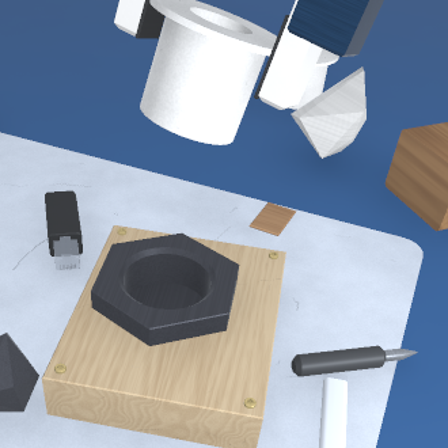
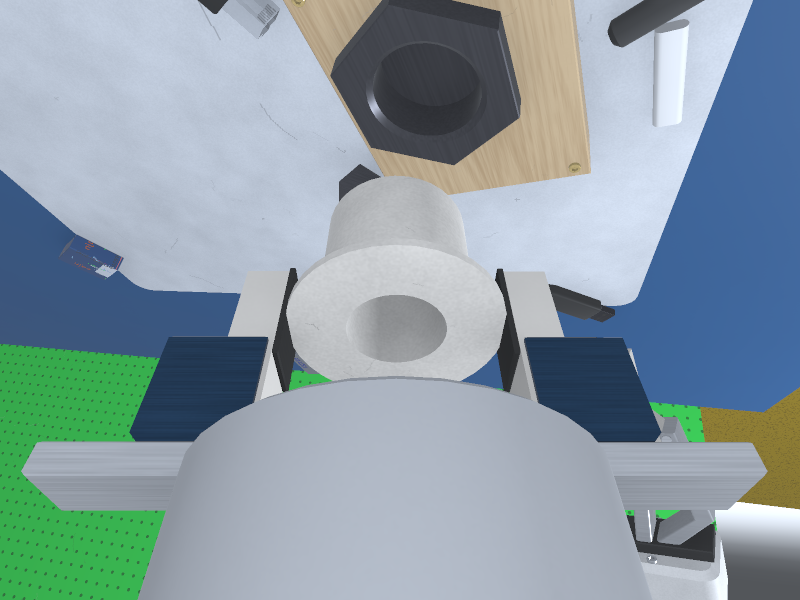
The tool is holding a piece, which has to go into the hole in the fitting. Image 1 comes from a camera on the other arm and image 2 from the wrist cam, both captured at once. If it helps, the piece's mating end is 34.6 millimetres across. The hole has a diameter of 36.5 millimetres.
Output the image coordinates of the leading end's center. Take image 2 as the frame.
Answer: (396, 234)
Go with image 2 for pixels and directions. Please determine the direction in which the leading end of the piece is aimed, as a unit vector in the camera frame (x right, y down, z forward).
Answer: [0.00, -0.70, 0.71]
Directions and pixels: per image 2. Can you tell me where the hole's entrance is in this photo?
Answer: (425, 97)
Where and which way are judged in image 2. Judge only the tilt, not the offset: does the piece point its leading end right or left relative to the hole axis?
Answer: Left
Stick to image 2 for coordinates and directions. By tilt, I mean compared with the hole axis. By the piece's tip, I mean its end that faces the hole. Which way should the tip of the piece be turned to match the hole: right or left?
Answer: Right
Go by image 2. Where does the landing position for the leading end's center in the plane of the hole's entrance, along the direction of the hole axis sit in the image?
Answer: (426, 75)
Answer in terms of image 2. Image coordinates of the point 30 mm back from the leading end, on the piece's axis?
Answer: (396, 319)
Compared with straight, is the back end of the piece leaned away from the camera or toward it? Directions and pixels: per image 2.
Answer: Toward the camera
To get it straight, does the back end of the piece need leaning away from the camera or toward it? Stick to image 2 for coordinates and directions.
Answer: Away from the camera
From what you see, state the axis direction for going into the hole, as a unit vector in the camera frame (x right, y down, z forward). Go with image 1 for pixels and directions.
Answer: [-0.05, 0.69, 0.73]
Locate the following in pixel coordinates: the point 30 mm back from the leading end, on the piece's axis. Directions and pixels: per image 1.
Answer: (217, 31)
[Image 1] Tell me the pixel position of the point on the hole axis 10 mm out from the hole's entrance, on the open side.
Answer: (168, 257)
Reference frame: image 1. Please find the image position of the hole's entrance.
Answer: (167, 276)
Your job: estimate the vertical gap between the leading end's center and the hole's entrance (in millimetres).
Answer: 63.2 mm
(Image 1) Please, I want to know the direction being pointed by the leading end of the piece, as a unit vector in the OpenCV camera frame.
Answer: [-0.32, 0.75, 0.58]
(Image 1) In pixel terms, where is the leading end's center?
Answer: (187, 122)
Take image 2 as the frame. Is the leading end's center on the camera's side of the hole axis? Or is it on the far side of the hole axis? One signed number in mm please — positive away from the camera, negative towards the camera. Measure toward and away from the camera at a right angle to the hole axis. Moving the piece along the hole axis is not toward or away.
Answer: -8.5
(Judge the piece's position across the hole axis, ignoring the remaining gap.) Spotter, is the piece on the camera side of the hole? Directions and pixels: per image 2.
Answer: Yes
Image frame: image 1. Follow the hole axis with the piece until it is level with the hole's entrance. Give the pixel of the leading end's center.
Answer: (178, 266)
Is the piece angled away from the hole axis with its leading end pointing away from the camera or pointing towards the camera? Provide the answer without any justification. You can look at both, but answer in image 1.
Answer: Towards
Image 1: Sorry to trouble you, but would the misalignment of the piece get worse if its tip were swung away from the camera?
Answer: No
